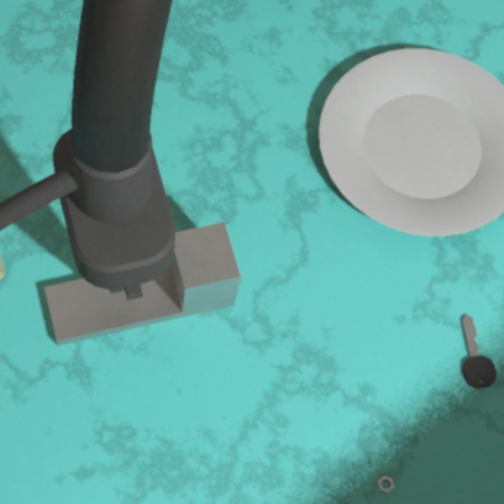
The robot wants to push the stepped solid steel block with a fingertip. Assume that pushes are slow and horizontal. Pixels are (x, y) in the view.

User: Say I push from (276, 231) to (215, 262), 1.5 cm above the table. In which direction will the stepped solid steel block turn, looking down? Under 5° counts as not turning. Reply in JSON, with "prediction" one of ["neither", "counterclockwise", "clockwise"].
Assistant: {"prediction": "neither"}
